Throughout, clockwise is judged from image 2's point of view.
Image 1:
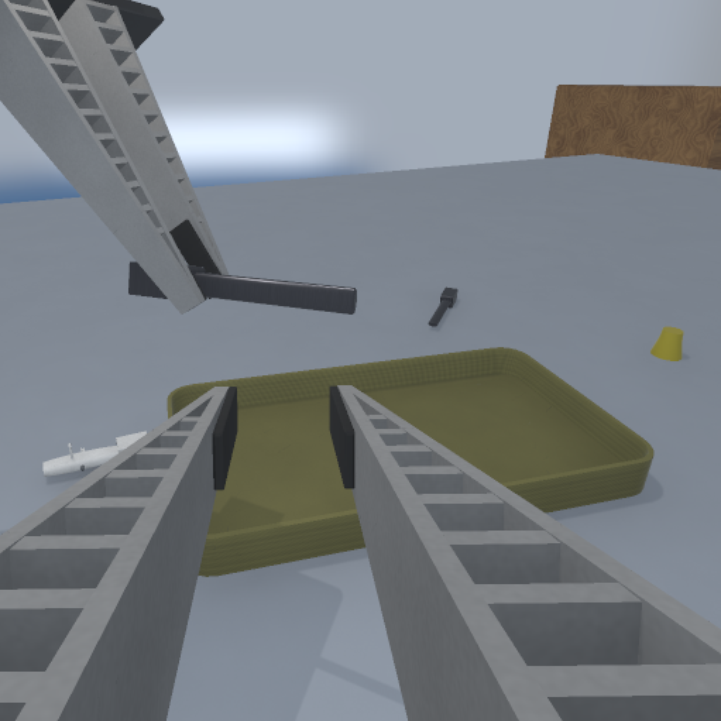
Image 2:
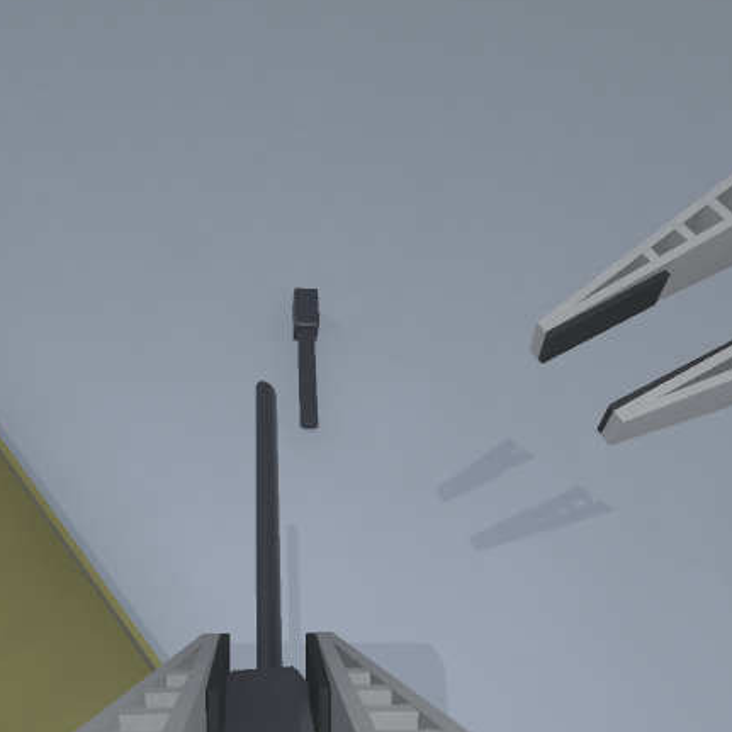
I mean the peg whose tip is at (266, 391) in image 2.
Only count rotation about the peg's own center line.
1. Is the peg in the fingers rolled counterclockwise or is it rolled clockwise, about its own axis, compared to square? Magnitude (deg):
Counterclockwise, 14°

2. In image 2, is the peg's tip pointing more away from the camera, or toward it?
Away

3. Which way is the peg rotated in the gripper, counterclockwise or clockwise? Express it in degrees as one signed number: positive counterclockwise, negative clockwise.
14
